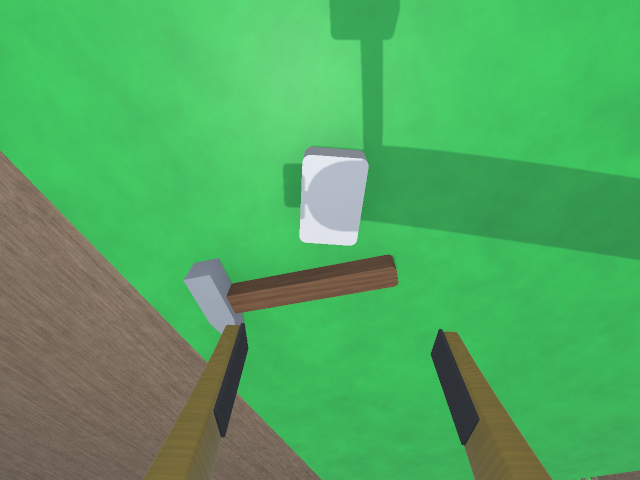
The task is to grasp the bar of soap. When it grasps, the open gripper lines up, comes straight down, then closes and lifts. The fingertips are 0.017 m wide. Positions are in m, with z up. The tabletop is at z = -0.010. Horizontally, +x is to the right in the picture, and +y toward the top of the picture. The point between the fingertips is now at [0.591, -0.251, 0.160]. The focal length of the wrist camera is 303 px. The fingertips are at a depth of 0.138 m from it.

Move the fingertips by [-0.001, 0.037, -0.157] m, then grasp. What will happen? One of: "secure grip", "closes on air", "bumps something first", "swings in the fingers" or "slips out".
secure grip

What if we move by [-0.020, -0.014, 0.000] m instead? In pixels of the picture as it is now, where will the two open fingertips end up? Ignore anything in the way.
[209, 354] and [386, 360]

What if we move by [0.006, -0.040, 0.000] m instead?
[268, 387] and [431, 393]
